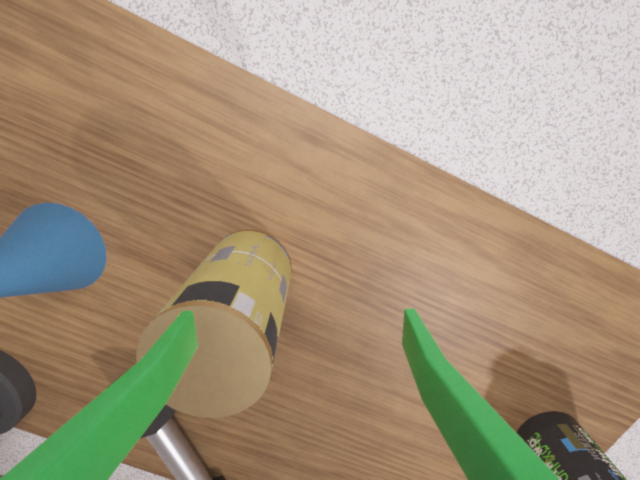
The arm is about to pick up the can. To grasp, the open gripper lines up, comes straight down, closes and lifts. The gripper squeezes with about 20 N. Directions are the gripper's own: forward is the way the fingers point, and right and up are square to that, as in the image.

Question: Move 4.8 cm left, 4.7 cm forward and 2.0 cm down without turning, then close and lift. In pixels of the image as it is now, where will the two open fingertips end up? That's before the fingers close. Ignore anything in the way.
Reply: [141, 313] and [292, 311]

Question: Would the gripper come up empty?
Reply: No.

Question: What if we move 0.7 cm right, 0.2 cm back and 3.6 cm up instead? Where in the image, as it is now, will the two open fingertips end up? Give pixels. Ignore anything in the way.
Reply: [201, 244] and [431, 242]

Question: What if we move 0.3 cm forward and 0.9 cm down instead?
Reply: [200, 343] and [400, 342]
